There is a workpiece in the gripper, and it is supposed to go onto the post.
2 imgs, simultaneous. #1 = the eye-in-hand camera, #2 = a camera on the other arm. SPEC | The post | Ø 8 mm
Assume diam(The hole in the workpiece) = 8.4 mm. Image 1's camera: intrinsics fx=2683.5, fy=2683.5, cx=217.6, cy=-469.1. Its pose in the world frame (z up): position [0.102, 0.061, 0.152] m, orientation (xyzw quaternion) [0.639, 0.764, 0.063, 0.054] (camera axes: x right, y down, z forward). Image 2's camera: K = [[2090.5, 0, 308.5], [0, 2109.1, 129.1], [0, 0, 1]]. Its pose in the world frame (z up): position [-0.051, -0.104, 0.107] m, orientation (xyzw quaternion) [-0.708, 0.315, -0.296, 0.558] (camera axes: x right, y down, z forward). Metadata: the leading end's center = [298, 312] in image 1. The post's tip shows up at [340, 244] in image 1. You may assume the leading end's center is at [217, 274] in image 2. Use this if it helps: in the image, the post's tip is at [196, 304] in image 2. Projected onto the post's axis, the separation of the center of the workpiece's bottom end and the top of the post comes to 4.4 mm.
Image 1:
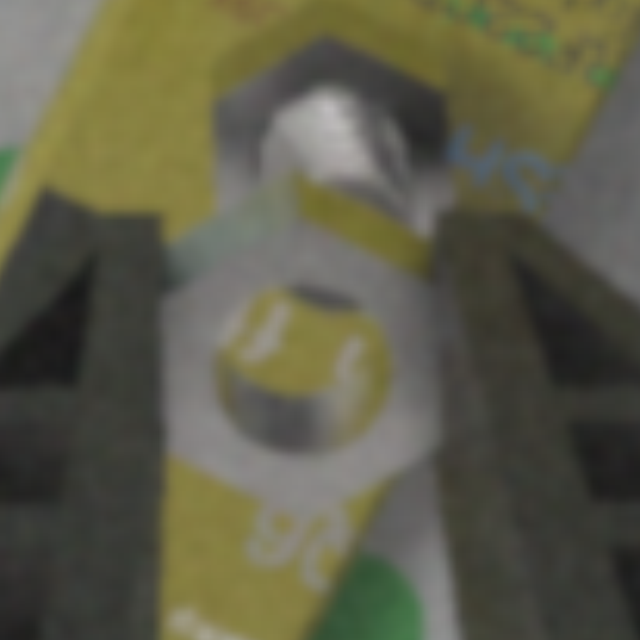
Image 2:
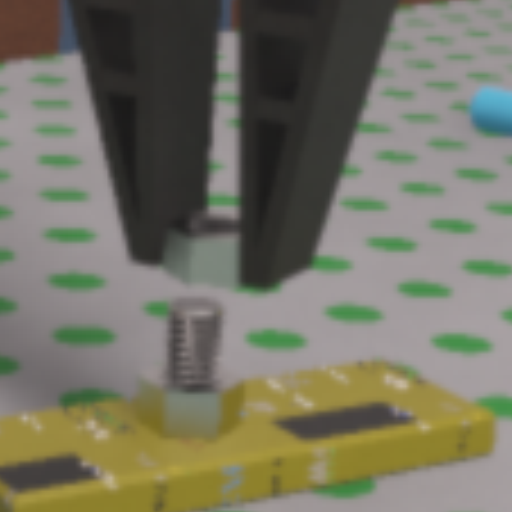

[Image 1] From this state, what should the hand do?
Swing the workpiece's back end 3° away from the camera, pivoting on its leading end. Move the workpiece 2.4 mm right and 1.3 mm towards the camera. Then guide it straight on.
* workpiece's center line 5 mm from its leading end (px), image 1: [301, 354]
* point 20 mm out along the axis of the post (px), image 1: [360, 443]
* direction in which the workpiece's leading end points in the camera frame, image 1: [0.00, -0.11, 0.99]
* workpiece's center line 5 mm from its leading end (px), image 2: [218, 238]
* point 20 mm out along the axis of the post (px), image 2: [204, 161]
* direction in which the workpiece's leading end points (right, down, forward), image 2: [-0.04, 0.97, 0.25]
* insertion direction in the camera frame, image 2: [-0.07, 0.98, 0.20]
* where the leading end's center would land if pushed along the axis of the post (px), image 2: [215, 304]
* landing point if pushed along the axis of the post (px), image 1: [296, 272]

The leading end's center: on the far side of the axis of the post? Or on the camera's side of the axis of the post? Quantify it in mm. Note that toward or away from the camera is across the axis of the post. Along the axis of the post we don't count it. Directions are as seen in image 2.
far side, 0.2 mm
